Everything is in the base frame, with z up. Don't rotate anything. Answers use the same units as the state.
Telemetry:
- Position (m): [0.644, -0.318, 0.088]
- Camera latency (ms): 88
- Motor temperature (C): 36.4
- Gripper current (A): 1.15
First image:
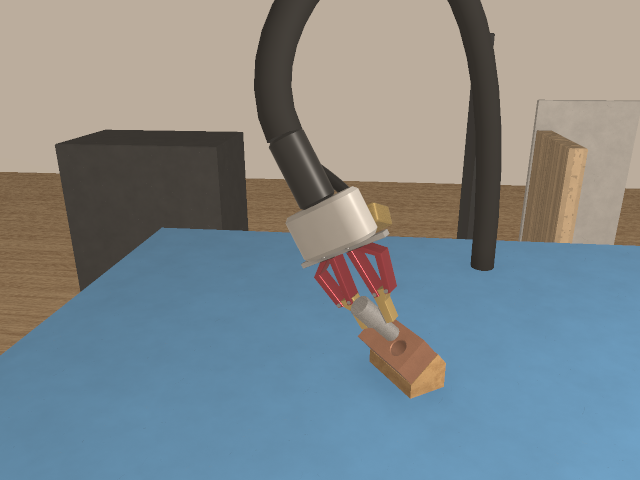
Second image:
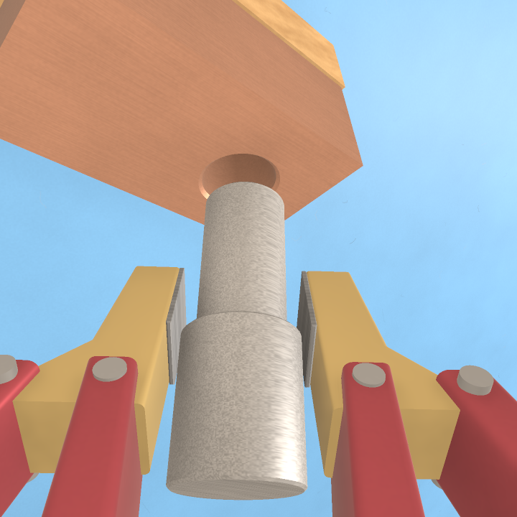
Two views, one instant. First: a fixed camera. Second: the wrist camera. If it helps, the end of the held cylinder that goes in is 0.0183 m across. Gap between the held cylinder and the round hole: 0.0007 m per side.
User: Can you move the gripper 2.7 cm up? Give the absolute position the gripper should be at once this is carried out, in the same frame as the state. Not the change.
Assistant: [0.644, -0.318, 0.115]
